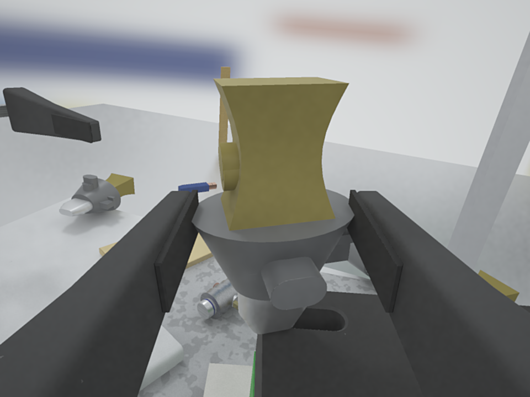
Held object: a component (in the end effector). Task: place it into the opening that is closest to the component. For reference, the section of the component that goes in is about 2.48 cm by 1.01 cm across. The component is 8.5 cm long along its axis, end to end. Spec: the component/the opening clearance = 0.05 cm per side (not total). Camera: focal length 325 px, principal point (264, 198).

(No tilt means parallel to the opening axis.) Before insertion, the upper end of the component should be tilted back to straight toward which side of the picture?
Right
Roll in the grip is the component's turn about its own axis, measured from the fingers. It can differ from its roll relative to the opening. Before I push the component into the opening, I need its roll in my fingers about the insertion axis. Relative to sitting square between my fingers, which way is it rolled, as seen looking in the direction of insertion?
Counterclockwise
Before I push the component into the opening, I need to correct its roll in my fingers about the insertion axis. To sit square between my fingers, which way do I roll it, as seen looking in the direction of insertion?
Clockwise
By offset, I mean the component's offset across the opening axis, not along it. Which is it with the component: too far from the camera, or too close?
Too close to the camera, 9 mm.
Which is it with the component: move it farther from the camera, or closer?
Move it farther from the camera, 9 mm.
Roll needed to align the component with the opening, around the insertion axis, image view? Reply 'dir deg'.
cw 13
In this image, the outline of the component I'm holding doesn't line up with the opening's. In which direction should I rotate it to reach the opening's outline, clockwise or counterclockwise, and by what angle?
Clockwise, 13°.
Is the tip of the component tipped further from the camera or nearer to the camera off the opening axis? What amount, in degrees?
further, 1°
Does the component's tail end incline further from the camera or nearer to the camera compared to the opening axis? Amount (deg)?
nearer, 1°
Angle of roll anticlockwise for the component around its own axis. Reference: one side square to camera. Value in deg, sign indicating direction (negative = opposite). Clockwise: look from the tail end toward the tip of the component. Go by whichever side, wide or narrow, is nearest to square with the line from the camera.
+15
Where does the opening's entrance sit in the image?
(312, 316)
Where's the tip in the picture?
(272, 324)
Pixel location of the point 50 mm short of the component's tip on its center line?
(274, 201)
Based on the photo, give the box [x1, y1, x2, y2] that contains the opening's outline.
[279, 305, 345, 329]
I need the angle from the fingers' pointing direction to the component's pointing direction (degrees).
90°
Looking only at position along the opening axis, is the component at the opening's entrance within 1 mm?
yes
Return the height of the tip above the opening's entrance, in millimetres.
1 mm
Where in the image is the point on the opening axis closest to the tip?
(312, 314)
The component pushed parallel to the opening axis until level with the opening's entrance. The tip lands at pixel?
(272, 326)
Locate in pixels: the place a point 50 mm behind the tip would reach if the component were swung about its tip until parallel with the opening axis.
(289, 201)
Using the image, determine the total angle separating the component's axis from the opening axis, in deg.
5°
